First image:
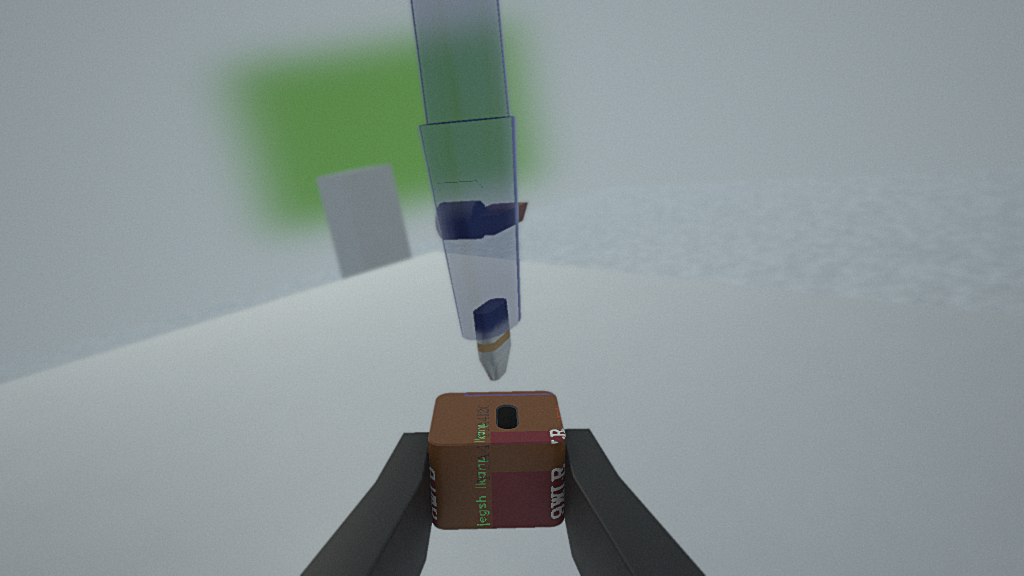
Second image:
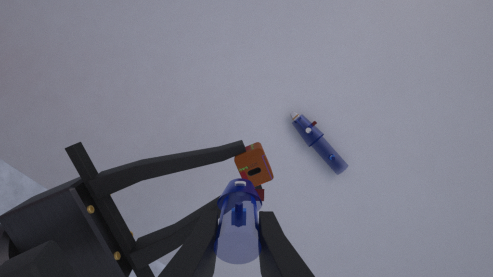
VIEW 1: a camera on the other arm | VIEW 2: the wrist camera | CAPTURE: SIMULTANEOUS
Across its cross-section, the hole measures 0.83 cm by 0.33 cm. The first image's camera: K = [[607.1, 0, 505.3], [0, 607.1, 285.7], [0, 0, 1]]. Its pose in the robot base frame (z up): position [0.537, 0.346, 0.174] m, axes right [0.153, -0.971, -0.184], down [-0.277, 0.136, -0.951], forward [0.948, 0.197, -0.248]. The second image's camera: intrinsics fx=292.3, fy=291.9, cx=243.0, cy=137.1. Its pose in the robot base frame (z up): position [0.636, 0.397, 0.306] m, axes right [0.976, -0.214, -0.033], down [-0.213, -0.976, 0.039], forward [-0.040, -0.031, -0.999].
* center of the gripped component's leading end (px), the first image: (498, 375)
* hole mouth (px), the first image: (507, 416)
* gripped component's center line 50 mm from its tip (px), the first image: (459, 30)
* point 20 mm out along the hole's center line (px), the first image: (505, 306)
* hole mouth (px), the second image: (254, 171)
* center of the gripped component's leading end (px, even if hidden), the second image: (240, 181)
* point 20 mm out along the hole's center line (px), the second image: (255, 183)
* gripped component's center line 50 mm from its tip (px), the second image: (239, 213)
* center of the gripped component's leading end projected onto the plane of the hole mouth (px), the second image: (240, 174)
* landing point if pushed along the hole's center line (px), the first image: (499, 441)
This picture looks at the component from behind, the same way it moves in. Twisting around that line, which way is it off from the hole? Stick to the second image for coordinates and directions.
Clockwise.
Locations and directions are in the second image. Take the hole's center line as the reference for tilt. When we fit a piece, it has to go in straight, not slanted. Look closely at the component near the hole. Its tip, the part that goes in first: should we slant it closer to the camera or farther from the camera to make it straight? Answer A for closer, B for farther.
A
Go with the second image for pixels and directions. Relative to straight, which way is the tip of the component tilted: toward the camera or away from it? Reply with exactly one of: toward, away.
away
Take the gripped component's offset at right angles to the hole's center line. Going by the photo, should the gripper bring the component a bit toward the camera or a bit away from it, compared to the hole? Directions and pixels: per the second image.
A bit toward the camera, 1.4 mm.
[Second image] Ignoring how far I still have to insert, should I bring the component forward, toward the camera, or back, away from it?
I should bring it forward.
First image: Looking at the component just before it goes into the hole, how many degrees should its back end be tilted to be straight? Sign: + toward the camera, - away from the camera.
+2°
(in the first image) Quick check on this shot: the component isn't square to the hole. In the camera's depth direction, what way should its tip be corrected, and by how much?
Away from the camera, 2°
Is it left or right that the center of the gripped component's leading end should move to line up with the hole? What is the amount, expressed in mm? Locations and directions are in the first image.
right, 1.4 mm
